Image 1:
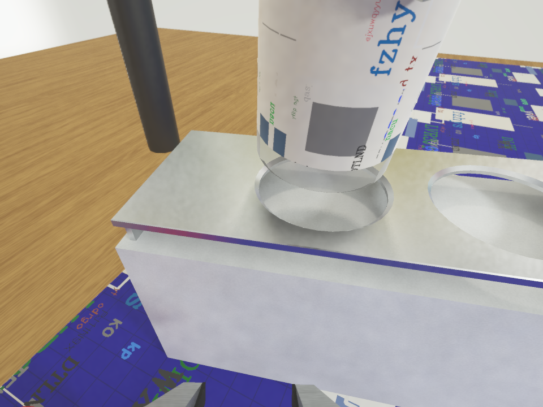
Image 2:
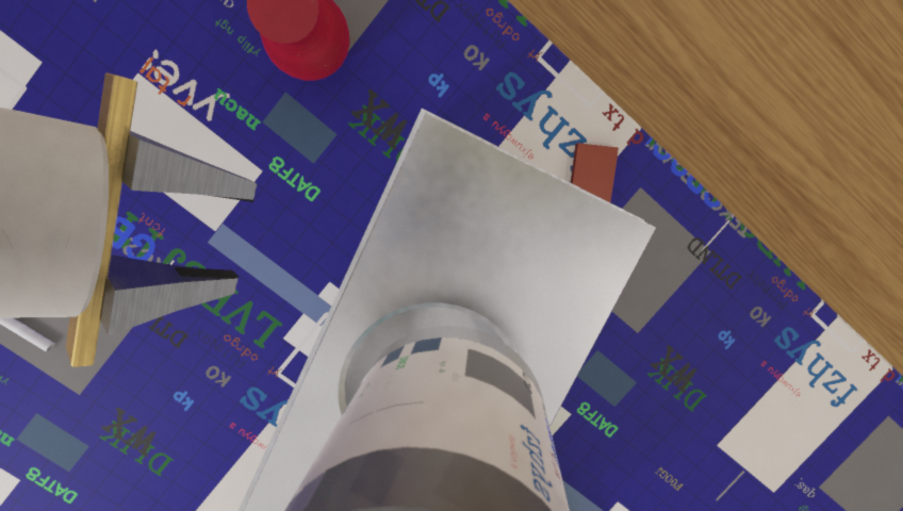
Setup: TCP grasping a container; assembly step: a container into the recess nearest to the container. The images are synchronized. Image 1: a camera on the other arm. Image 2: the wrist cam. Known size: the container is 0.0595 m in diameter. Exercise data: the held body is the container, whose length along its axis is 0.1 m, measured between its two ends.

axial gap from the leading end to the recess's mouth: 15.5 mm
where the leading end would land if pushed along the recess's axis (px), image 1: (317, 178)

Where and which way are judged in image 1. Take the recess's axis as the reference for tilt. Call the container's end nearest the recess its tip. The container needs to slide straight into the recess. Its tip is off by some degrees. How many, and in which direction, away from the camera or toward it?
8 degrees, away from the camera.

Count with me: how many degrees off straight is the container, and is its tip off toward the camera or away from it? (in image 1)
8 degrees, away from the camera.
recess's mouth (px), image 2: (432, 393)
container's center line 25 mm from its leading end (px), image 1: (331, 99)
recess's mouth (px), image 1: (322, 184)
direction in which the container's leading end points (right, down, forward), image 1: [-0.03, 0.67, 0.74]
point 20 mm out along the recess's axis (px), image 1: (327, 146)

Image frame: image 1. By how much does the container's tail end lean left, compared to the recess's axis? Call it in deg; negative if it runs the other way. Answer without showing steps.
-4

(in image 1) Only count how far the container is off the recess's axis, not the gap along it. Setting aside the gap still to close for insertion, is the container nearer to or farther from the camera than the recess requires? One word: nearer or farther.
farther

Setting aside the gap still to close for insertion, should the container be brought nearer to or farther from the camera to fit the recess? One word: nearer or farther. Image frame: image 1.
nearer
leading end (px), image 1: (320, 150)
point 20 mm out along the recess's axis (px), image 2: (434, 421)
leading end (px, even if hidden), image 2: (450, 412)
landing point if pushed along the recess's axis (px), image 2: (447, 391)

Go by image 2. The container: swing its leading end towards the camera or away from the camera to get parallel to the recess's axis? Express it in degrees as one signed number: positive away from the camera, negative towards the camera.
-1

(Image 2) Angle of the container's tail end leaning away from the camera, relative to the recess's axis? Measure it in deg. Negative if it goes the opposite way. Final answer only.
-1
